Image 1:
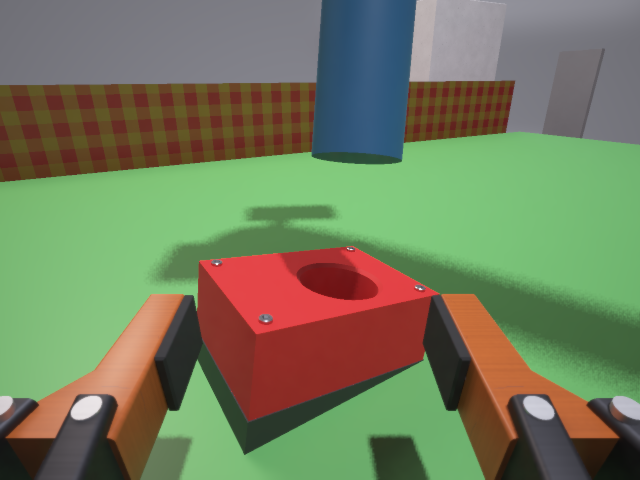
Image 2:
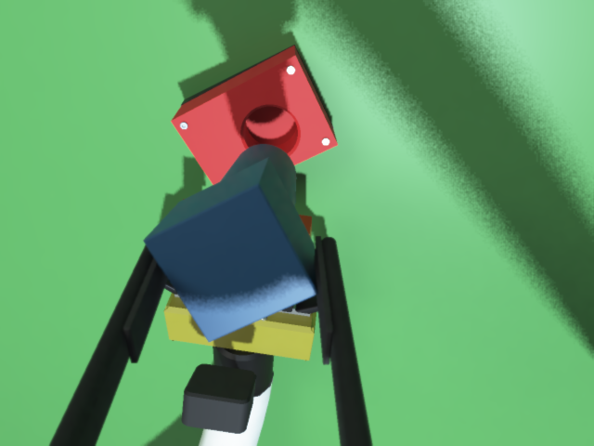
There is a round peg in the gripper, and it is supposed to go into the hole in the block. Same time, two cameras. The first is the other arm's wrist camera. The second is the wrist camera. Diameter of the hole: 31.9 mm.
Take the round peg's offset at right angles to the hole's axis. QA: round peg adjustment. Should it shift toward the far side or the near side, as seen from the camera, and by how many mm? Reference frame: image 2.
Near side, 4.4 mm
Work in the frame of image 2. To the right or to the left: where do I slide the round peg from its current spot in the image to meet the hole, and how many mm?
To the right, 1.5 mm
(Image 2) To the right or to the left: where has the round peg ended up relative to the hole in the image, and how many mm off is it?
To the left, 1.5 mm
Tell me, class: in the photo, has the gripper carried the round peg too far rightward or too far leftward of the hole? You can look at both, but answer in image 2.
It has carried it too far leftward.
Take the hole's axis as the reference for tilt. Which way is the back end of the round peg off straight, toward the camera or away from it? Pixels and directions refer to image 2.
Toward the camera, by 12°.
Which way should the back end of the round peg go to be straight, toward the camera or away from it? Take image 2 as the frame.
Away from the camera, by 12°.
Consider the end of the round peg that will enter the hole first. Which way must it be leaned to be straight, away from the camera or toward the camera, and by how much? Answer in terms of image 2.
Toward the camera, 12°
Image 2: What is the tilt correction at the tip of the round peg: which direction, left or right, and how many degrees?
Left, 3°
